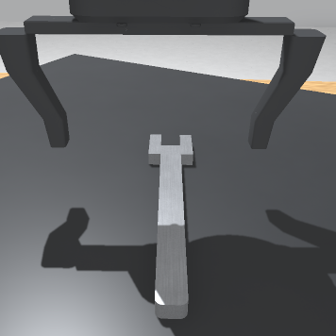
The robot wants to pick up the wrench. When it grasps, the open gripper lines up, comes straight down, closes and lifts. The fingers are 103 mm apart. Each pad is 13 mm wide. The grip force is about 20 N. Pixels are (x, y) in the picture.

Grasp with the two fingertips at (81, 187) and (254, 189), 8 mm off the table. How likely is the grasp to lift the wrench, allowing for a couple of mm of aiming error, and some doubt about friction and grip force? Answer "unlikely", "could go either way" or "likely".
could go either way
